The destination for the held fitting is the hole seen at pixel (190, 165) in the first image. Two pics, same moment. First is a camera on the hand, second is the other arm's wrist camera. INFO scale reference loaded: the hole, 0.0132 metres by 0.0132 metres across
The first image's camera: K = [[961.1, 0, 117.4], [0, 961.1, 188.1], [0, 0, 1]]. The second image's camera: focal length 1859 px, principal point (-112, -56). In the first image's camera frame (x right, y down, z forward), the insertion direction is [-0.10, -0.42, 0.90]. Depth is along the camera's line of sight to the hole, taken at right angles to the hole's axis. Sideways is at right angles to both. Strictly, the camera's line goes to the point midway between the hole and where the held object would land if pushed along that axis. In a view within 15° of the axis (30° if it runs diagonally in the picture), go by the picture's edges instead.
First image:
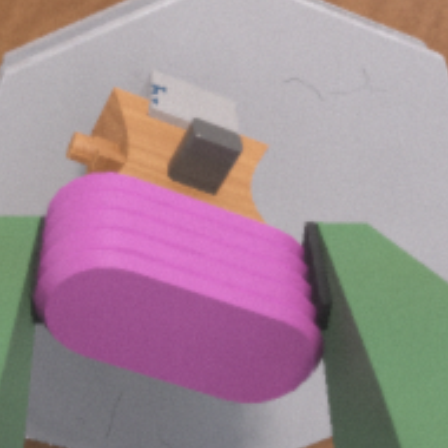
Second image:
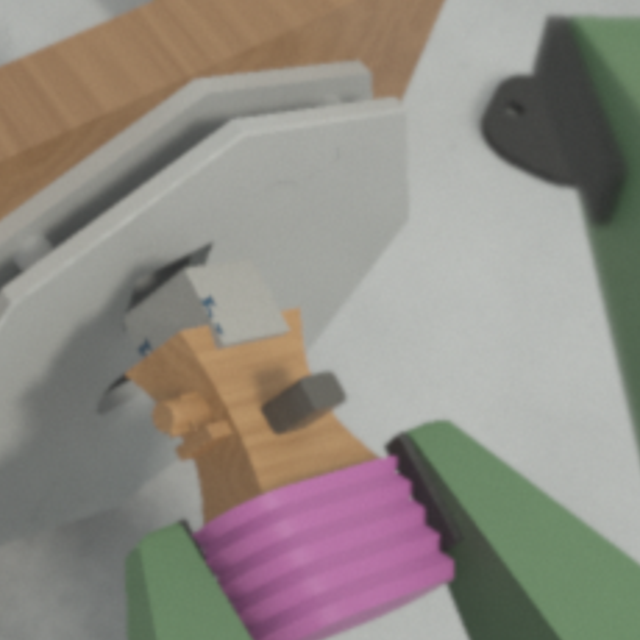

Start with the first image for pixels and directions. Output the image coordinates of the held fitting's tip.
(174, 118)

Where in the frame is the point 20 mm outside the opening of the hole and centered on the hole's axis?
(215, 223)

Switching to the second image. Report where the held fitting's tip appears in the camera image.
(186, 287)

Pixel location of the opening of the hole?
(165, 289)

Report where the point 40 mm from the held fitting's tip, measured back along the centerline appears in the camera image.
(340, 585)

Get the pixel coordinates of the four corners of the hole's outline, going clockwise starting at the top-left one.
(136, 280), (213, 240), (193, 297), (118, 336)

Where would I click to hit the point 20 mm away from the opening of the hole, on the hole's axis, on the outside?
(261, 403)

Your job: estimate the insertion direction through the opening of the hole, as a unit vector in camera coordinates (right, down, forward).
[-0.53, -0.63, 0.57]

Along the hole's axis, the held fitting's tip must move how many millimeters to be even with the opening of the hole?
6 mm

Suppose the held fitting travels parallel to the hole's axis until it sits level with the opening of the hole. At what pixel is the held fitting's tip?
(159, 255)

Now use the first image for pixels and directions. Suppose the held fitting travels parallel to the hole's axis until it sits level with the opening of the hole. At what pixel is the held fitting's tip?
(168, 105)

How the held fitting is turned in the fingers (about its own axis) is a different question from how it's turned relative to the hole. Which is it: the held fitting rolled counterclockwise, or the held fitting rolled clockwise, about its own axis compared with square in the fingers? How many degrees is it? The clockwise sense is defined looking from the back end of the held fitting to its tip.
Clockwise, 23 deg

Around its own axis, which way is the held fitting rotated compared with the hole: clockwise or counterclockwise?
Clockwise

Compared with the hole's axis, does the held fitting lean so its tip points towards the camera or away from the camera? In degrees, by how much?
Towards, 8 deg

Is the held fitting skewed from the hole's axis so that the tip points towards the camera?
Yes

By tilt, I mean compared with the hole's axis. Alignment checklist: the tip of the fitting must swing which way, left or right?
left

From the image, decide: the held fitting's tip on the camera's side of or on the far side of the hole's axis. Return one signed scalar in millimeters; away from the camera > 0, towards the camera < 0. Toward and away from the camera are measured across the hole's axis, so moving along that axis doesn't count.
-11

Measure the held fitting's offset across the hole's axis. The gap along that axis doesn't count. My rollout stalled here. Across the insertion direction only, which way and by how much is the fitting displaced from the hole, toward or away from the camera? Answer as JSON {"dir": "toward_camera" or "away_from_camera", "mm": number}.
{"dir": "toward_camera", "mm": 11}

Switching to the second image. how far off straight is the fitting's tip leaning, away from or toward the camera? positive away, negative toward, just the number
-7°

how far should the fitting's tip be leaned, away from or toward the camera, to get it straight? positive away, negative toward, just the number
+7°
